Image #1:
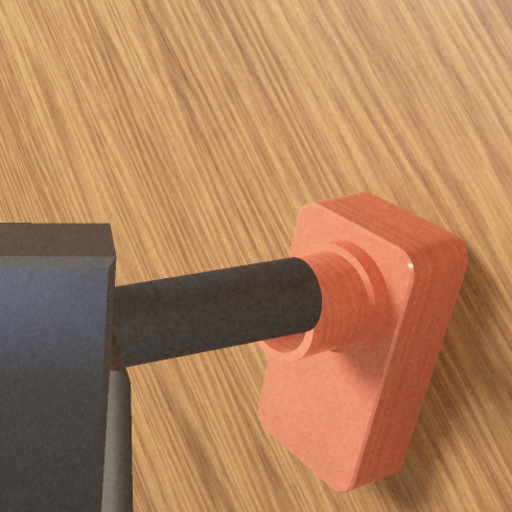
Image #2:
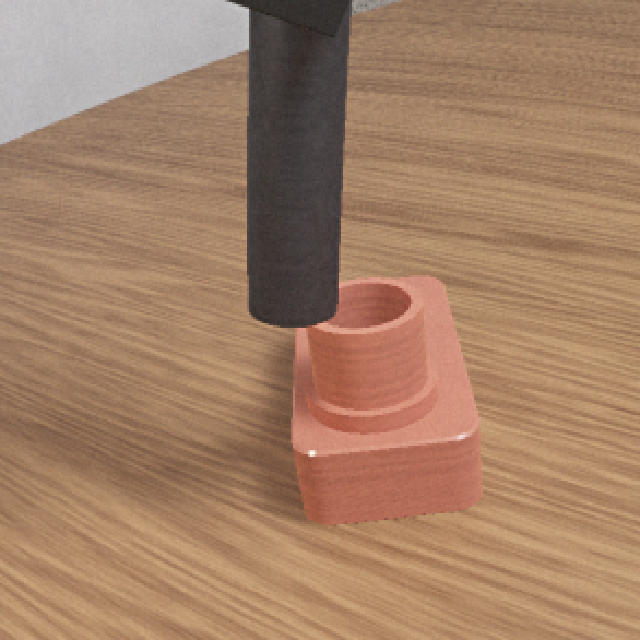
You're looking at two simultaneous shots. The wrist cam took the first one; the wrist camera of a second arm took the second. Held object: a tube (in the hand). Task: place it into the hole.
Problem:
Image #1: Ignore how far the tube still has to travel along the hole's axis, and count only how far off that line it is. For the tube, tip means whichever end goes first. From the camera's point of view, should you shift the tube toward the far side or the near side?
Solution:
The far side

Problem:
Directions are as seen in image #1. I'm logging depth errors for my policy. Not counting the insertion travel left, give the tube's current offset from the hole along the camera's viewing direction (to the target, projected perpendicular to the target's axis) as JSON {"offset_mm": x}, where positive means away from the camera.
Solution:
{"offset_mm": -18.6}

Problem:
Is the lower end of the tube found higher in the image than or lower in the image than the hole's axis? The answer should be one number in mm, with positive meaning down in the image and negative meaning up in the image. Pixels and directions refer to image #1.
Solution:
-2.8

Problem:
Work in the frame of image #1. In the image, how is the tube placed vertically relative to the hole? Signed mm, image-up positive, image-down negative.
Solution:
+2.8 mm

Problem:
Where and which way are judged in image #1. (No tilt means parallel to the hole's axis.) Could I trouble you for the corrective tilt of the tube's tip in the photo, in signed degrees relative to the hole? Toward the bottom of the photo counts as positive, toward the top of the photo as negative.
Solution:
-4°

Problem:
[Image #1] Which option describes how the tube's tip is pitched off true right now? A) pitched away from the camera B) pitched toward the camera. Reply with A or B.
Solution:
B
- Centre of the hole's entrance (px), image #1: (277, 313)
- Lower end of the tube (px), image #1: (298, 294)
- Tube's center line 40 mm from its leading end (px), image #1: (128, 325)
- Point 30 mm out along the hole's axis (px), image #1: (173, 342)
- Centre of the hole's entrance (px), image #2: (363, 304)
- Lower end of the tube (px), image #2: (292, 306)
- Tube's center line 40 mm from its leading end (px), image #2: (297, 90)
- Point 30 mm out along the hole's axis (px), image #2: (347, 161)
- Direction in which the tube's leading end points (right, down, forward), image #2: [-0.08, 0.86, 0.50]
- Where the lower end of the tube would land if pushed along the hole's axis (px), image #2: (298, 346)
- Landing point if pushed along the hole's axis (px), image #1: (326, 286)

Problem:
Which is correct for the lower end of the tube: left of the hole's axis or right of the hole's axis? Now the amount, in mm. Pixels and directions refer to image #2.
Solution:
Left, 13.3 mm

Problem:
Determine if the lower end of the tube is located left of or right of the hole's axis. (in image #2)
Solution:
Left
